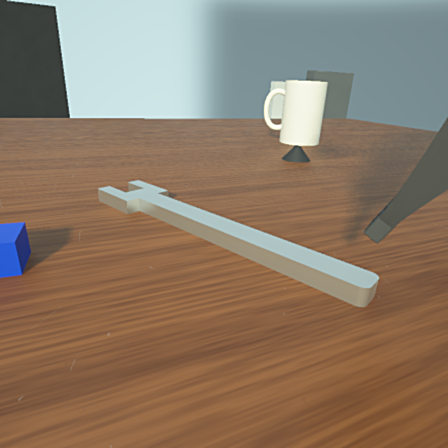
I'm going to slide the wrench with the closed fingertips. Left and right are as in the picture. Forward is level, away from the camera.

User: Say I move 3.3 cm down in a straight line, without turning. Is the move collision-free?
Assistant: No
